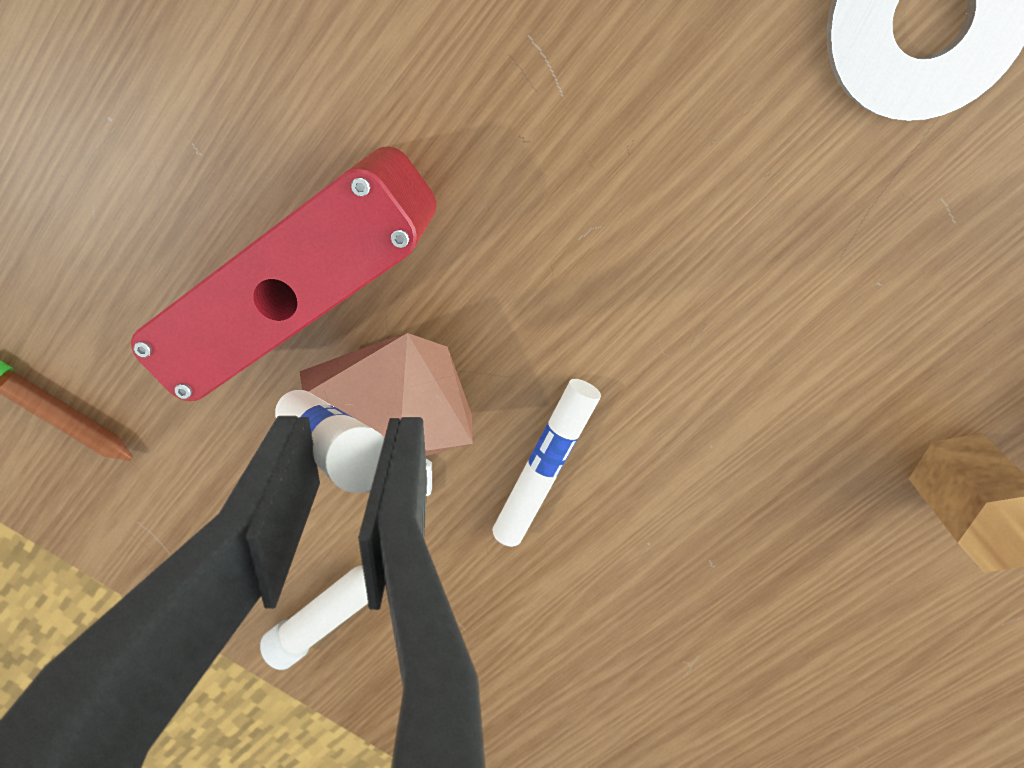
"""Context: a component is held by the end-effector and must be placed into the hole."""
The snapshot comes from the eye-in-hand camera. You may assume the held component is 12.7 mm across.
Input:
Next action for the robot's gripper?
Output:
Tilt the component's back end 28° left and 19° down in the image, pivoting on its tip. Shift the component 12.1 mm left and 23.7 mm up in the image. Then guide it straight in.
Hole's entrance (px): (275, 300)
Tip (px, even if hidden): (298, 411)
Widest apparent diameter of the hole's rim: 46 px
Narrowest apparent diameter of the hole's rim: 39 px
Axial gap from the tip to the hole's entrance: 26.0 mm
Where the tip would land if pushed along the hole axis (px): (324, 371)
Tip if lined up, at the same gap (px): (242, 333)
